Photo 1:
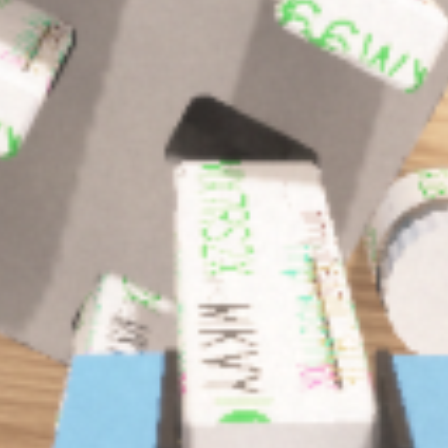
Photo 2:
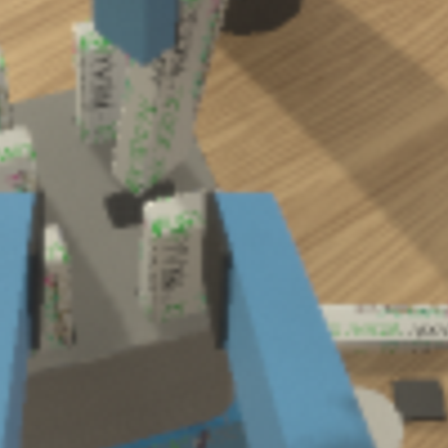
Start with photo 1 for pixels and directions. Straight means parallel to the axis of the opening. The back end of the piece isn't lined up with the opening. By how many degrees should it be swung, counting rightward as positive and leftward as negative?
-2.2°
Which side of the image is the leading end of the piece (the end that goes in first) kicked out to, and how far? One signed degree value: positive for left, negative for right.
2.2°
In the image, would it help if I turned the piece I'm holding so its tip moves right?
Yes
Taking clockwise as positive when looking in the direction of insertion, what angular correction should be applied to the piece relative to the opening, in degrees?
27.9°
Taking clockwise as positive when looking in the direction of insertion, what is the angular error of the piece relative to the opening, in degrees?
-27.9°
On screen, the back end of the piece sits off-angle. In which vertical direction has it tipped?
Down
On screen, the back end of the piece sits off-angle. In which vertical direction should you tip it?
Up
